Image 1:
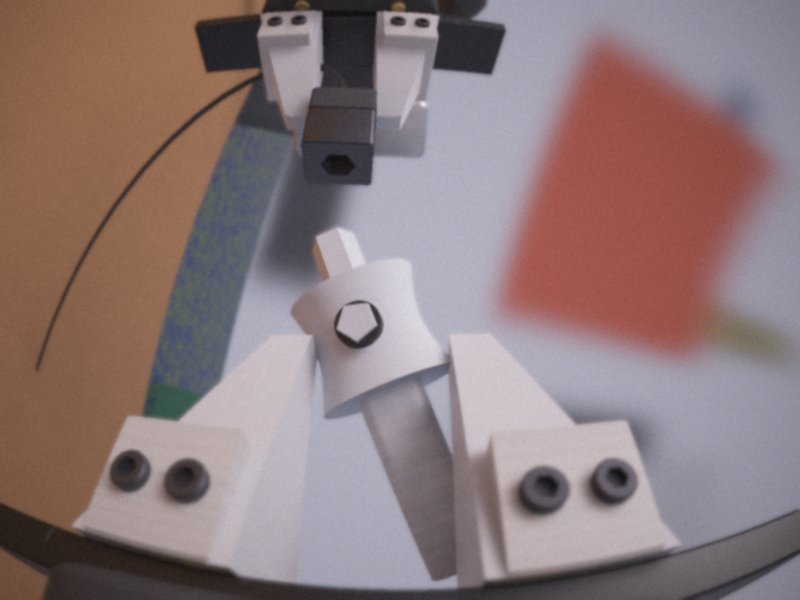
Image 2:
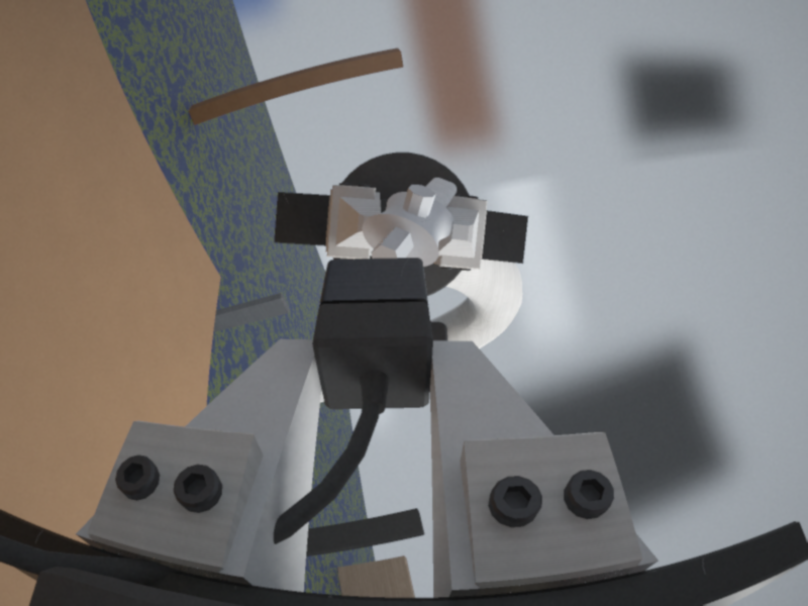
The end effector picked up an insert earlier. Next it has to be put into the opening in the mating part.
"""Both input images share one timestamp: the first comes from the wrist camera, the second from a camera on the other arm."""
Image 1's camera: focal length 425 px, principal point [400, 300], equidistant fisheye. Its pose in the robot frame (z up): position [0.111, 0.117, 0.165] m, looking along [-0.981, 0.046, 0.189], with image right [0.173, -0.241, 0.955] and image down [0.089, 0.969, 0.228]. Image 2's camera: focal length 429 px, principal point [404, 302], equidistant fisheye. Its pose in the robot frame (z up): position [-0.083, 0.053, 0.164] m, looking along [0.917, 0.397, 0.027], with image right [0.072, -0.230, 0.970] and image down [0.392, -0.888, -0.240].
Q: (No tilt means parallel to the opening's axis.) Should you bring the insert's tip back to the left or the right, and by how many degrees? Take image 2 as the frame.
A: The right, 21°

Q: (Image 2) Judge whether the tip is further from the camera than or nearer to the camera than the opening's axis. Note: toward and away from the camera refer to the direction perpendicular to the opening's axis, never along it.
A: Further

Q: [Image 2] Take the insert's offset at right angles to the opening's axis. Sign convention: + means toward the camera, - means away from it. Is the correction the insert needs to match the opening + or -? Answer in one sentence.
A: The correction is +.

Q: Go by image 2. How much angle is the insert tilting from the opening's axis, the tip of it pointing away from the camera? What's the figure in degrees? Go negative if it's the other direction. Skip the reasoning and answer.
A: -3

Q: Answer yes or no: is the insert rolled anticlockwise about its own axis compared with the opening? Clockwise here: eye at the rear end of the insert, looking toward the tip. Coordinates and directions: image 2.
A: Yes

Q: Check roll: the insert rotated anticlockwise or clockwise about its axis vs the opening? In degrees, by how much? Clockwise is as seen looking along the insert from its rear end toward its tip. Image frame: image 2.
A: Anticlockwise, 15°
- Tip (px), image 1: [332, 241]
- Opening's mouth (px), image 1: [337, 165]
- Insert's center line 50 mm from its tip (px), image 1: [424, 477]
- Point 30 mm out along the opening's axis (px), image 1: [328, 262]
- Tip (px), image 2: [385, 259]
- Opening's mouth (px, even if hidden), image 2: [376, 293]
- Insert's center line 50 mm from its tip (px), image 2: [432, 200]
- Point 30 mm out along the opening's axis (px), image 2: [378, 225]
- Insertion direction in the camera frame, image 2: [0.04, 0.62, -0.78]
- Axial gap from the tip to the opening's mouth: 31 mm
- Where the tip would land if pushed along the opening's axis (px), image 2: [385, 333]
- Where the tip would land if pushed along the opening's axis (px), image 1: [343, 135]
